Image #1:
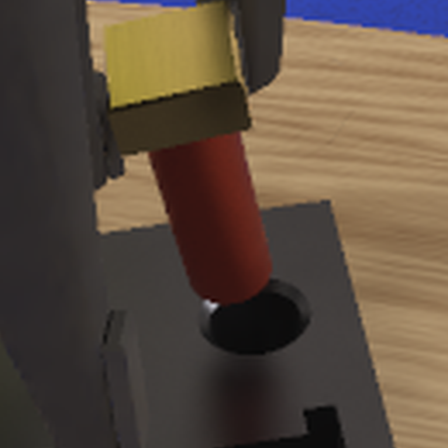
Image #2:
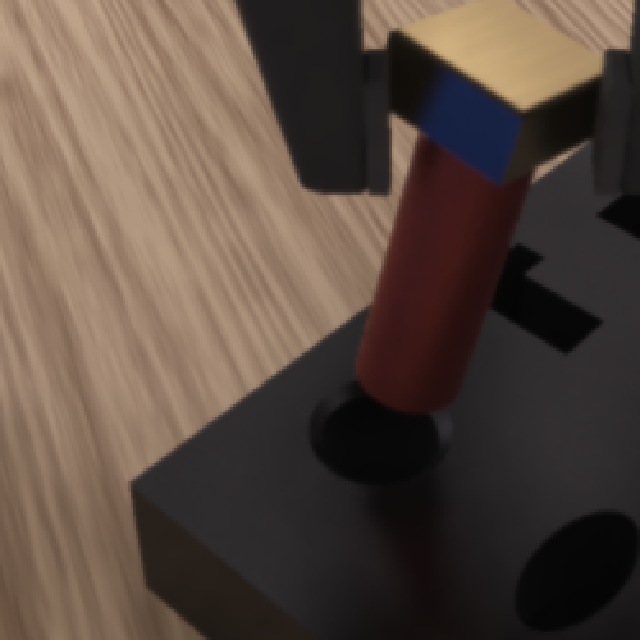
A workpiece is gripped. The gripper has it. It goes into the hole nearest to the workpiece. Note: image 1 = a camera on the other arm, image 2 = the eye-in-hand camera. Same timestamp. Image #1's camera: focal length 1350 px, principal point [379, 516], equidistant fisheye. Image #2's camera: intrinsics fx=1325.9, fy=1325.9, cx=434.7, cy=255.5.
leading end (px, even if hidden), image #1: [231, 274]
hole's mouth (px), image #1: [254, 315]
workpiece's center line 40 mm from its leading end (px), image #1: [174, 72]
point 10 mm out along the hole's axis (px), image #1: [248, 264]
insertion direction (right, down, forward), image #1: [0.01, 0.62, 0.79]
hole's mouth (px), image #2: [380, 429]
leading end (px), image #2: [406, 380]
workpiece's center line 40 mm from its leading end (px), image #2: [499, 78]
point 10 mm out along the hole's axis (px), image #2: [382, 371]
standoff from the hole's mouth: 9.6 mm
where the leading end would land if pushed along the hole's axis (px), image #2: [403, 436]
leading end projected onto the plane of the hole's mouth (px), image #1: [237, 323]
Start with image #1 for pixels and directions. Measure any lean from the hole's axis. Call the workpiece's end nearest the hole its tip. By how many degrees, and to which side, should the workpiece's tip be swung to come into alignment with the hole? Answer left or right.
6 degrees, left
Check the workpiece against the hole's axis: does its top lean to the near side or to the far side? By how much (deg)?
near side, 10°
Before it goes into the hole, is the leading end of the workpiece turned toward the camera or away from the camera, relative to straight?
away
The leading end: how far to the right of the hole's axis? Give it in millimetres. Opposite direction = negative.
-2.6
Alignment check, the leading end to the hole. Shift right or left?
right
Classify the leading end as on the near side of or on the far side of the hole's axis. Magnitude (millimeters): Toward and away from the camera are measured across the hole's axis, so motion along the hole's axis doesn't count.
near side, 1.2 mm
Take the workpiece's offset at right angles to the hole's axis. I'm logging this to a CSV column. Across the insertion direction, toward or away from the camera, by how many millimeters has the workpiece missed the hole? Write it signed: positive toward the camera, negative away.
1.2
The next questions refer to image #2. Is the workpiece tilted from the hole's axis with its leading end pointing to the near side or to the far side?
near side
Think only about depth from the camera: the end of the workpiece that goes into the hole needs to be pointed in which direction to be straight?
Away from the camera
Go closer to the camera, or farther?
Farther.
